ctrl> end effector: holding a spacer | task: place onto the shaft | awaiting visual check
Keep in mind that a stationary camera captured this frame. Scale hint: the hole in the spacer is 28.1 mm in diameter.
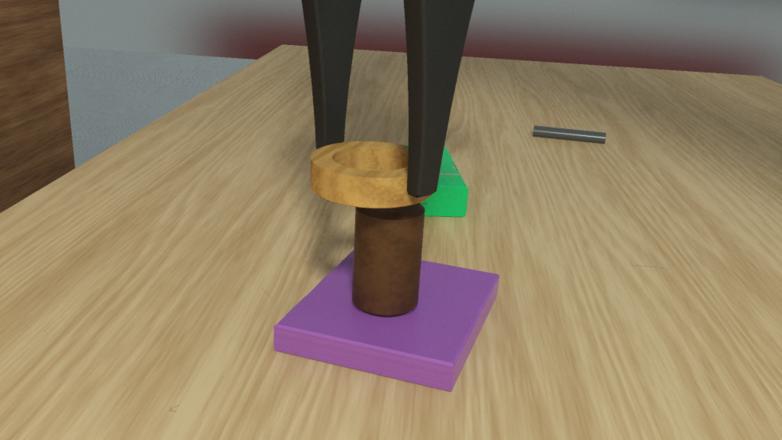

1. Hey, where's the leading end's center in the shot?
(372, 186)
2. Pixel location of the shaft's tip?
(390, 202)
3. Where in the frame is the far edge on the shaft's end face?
(390, 193)
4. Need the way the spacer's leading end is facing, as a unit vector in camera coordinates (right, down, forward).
[-0.05, 0.93, 0.37]
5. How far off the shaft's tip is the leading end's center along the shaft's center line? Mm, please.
6.2 mm
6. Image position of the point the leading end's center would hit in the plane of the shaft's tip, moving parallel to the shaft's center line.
(371, 203)
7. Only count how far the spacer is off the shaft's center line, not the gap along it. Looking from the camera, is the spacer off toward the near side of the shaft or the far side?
Near side
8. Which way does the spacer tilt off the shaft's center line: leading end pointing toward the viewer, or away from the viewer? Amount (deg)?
Away, 0.9°
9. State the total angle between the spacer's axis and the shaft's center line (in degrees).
1.0°
